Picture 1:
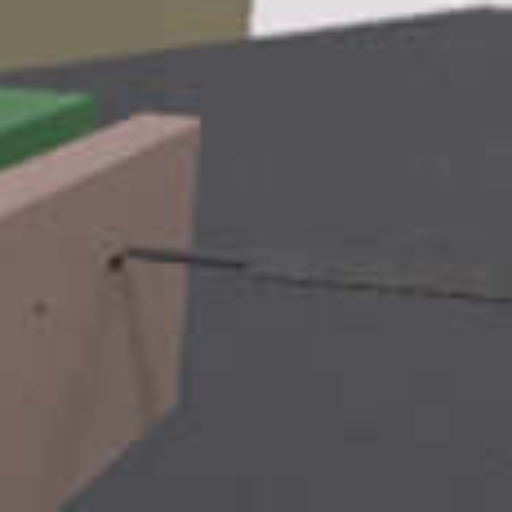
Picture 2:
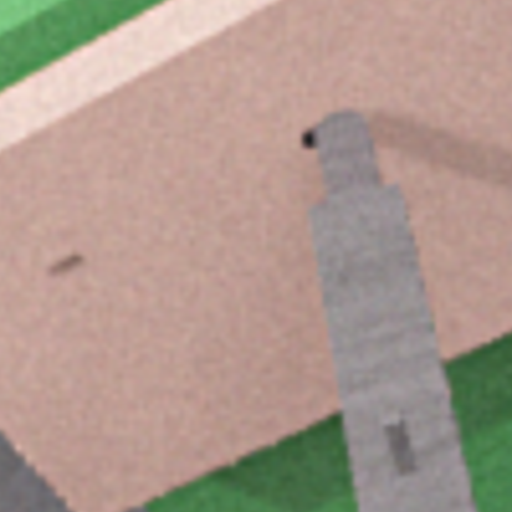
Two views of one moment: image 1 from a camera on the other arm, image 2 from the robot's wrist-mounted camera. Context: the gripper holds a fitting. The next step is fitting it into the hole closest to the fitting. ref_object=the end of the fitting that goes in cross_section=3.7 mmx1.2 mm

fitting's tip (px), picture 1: (126, 251)
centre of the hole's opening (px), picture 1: (115, 264)
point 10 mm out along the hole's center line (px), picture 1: (218, 276)
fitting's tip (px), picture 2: (338, 115)
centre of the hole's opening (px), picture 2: (328, 130)
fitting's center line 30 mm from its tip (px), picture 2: (392, 383)
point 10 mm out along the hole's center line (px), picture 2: (332, 218)
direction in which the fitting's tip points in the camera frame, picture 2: [-0.11, -0.68, 0.73]
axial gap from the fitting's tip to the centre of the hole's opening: 1 mm
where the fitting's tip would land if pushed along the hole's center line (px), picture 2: (338, 110)
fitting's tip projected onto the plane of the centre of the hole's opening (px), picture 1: (120, 251)

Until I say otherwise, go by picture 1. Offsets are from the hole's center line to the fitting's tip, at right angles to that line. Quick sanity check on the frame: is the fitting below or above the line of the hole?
Above

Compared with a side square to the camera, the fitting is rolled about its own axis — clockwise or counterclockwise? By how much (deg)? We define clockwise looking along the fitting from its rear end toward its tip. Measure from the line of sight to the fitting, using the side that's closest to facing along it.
Hard to tell from this view: somewhere between 35.0° clockwise and 18.0° counterclockwise. I'd look again from closer, or from another side.

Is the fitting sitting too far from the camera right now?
Yes

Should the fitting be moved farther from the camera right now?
No

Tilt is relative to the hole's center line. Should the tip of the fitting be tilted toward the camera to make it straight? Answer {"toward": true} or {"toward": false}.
{"toward": false}

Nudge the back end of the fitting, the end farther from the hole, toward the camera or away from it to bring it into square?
Toward the camera
